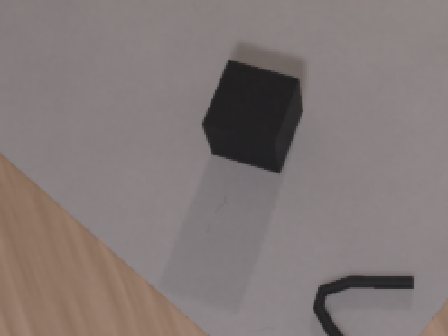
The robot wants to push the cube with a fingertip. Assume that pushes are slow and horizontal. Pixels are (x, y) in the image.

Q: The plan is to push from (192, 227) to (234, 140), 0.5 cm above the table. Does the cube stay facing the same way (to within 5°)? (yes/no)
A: no
